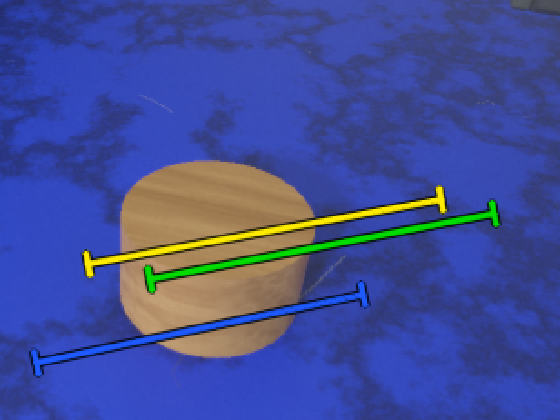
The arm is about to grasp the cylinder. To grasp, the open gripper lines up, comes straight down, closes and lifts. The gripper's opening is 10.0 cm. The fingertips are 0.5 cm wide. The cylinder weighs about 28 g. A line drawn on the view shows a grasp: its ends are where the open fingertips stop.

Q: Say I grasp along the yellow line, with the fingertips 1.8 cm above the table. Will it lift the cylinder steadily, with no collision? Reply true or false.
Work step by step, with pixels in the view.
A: Open fingertips: (88, 264) and (441, 199)
Way in: clear.
The fingers overlap it by 0.9 cm from their tips.
Width at the pads: 4.7 cm
Once gripped, the pads press on it head-on.
Weight: about 28 g
Center of mass: (212, 254), 0.1 cm horizontally from the middle of where it's gripped
The pads can hold that.
Answer: true
